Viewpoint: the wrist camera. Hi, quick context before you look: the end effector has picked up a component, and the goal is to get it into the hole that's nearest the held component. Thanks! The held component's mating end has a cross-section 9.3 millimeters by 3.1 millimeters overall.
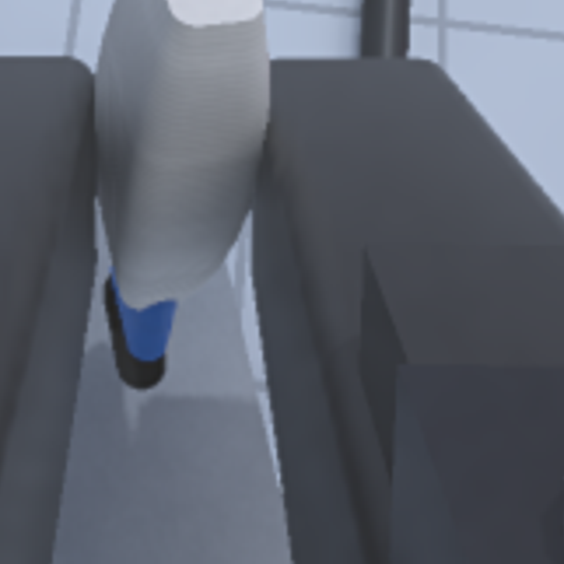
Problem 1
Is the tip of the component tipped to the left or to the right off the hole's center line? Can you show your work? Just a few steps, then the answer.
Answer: Tip at (138, 308)
30 mm back along its center line: (184, 76)
If it were straight, that would be at (153, 216)
The difference has a component of 33.3 px to the right
At about 16.82 px/mm, that's 33.3 / 16.82 = 2.0 mm
Its top leans asin(2.0 / 30) = 4° that way, so its tip points to the left
Final answer: left
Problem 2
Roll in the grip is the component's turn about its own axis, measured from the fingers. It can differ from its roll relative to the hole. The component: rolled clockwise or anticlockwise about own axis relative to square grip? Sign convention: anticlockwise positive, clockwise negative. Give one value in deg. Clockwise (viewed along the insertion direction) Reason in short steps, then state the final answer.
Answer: Across its tip, its midline runs from (119, 311) to (156, 305)
Square in the fingers, that would run from (119, 307) to (156, 309)
So it's rolled about 14° anticlockwise
Final answer: 14
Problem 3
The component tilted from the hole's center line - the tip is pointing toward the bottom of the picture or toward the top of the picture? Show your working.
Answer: Tip at (138, 308)
30 mm back along its center line: (184, 76)
If it were straight, that would be at (153, 216)
The difference has a component of 147.4 px toward the top of the picture
At about 16.27 px/mm, that's 147.4 / 16.27 = 9.1 mm
Its top leans asin(9.1 / 30) = 18° that way, so its tip points toward the bottom of the picture
Final answer: down
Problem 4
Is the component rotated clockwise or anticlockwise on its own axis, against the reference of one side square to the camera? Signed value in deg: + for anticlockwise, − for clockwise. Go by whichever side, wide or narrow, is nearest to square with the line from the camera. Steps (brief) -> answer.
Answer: Across its tip, its midline runs from (119, 311) to (156, 305)
Square to the camera, that would run from (119, 304) to (156, 312)
So it's rolled about 23° anticlockwise
Final answer: 23
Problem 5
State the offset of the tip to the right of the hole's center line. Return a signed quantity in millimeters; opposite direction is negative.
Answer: 0.0
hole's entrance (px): (134, 327)
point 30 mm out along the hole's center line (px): (146, 253)
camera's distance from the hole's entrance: 11.2 cm
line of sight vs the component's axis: 28°
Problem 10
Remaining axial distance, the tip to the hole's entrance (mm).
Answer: Can't tell exactly when looking along the axis: roughly 1 to 13 mm. A look from the side would settle it.
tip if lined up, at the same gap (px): (138, 305)
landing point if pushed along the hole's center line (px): (134, 330)
